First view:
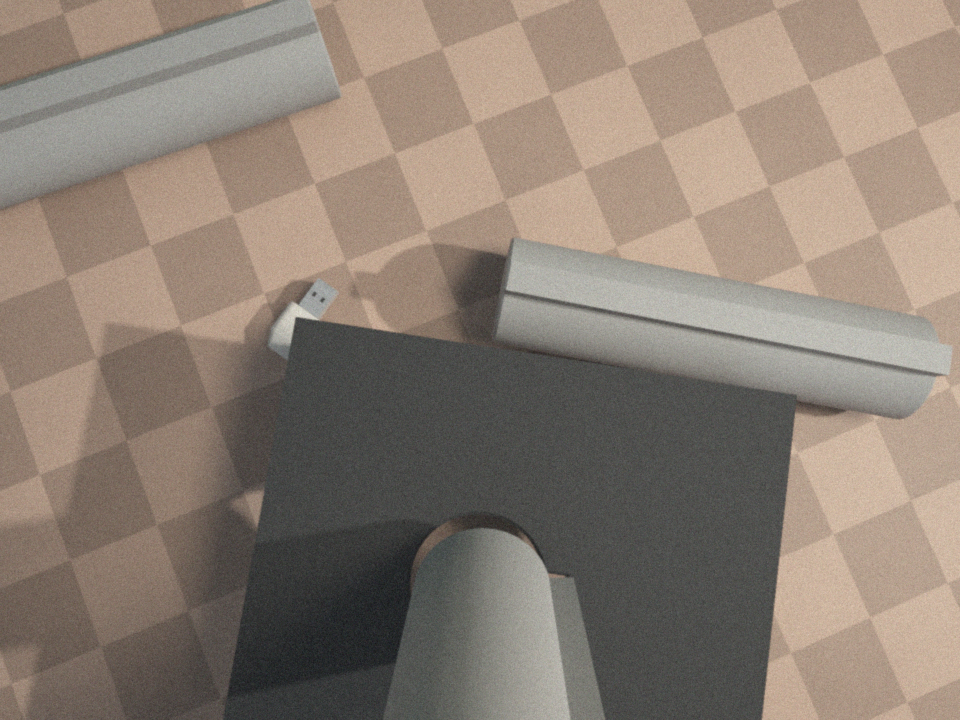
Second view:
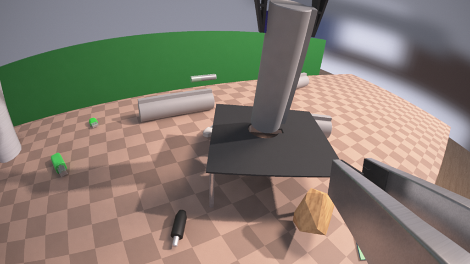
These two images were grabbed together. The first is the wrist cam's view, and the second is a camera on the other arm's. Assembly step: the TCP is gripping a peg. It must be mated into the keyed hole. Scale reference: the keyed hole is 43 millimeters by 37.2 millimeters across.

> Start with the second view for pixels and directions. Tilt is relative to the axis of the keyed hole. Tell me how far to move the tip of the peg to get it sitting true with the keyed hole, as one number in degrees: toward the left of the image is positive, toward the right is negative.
-2°
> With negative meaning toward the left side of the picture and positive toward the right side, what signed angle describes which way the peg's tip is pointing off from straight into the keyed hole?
-2°
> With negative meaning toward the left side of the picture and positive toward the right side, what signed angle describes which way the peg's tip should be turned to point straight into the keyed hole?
+2°
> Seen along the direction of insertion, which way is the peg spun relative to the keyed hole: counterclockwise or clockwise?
It's spun counterclockwise.
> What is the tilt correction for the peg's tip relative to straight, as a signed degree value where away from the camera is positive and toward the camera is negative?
-16°
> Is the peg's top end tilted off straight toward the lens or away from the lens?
Toward the lens, 16 degrees.
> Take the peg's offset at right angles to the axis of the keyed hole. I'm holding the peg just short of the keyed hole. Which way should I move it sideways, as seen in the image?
Left.
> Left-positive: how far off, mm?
-1.2 mm
